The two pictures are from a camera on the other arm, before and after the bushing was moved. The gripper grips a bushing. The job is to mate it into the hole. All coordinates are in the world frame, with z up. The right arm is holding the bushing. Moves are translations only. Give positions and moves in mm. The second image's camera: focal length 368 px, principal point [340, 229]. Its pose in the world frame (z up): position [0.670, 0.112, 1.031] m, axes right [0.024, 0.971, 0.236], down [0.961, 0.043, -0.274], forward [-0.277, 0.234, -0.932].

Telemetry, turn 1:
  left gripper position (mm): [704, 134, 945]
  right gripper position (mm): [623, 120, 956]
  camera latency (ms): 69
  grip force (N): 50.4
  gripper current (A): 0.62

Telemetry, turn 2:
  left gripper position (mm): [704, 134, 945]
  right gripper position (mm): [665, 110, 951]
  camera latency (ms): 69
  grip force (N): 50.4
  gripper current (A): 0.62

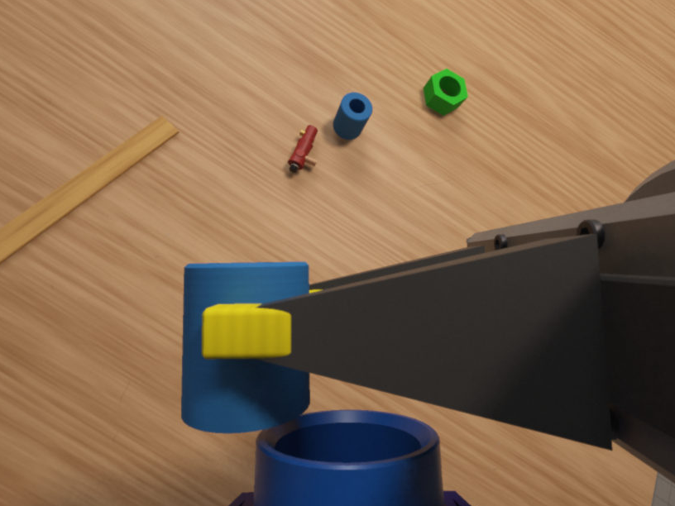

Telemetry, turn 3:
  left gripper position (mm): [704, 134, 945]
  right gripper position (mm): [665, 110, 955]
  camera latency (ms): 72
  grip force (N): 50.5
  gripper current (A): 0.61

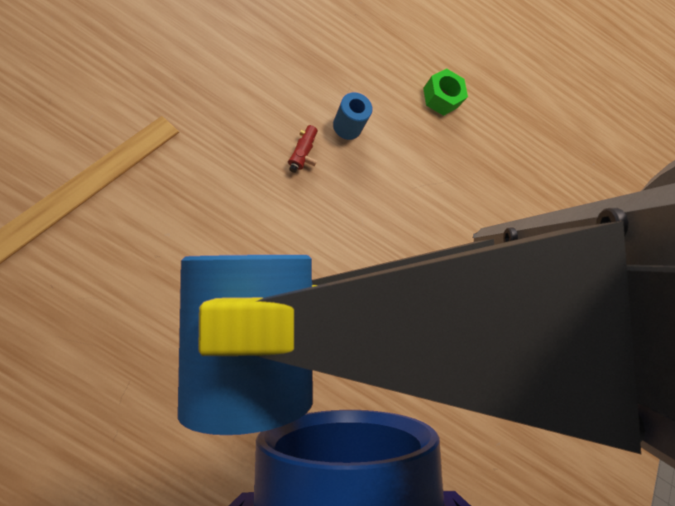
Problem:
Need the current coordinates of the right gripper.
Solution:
[665, 110, 955]
